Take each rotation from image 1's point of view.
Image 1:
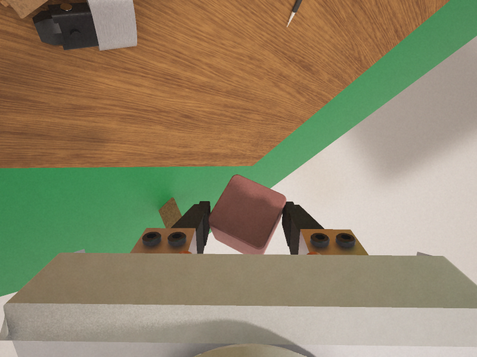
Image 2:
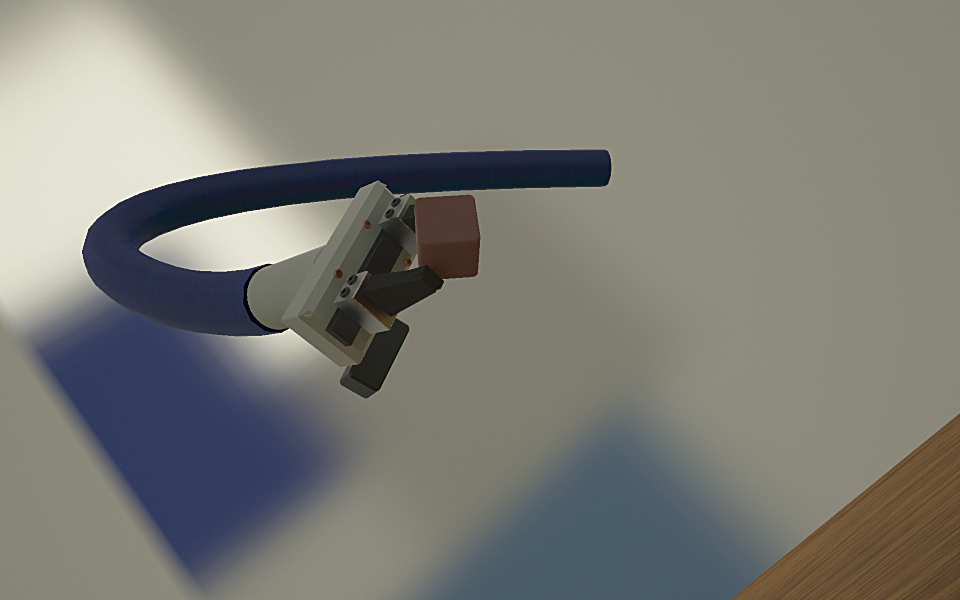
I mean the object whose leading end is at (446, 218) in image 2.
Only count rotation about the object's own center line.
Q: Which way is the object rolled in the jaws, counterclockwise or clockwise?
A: Clockwise
